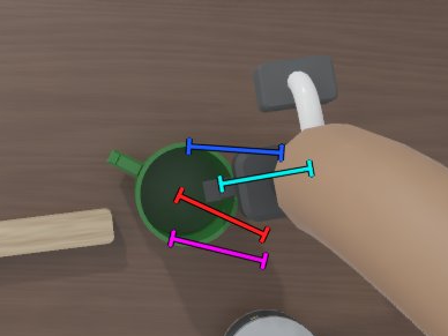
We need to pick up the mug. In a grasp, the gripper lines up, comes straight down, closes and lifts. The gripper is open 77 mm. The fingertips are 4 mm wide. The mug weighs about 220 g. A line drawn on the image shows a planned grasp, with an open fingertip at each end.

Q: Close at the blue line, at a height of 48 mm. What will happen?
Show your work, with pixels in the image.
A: Open fingertips: (188, 146) and (281, 152)
Way in: a finger hits the mug at (192, 147).
Answer: A finger hits the mug on the way in.
